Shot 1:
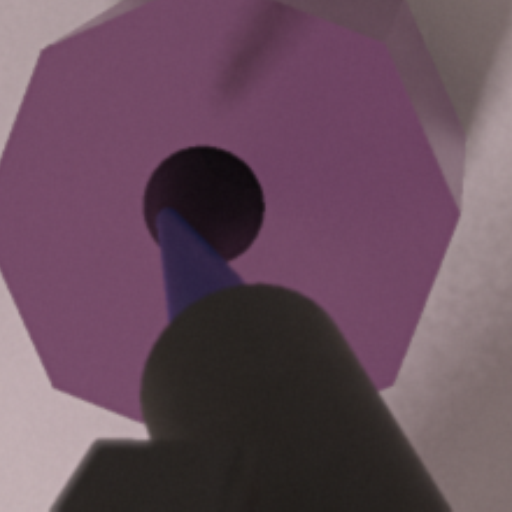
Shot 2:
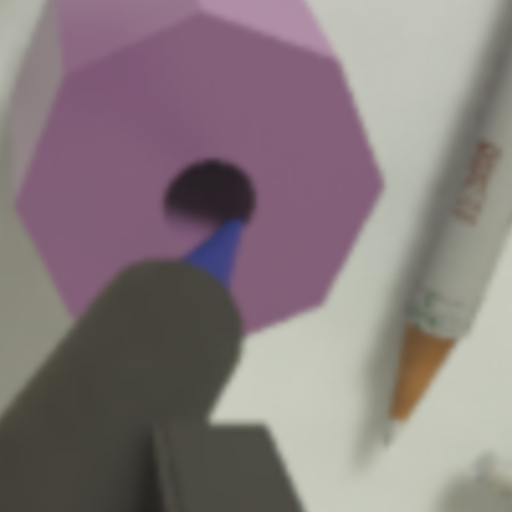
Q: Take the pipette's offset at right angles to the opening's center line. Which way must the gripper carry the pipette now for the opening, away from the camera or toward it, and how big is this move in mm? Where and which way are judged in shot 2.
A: Toward the camera, 1.0 mm.

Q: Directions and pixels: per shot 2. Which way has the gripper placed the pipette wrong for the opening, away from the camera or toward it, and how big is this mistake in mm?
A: Away from the camera, 1.0 mm.

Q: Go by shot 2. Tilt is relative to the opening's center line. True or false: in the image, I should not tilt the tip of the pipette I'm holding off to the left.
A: False

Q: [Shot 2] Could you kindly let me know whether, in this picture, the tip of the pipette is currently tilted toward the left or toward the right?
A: The tip is tilted toward the right.

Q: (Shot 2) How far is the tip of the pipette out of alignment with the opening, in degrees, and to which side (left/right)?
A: 16 degrees, right

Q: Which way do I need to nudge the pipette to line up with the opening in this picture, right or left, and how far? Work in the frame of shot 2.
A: Left, 2.0 mm

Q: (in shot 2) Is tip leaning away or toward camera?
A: away

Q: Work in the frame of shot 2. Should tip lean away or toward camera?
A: toward
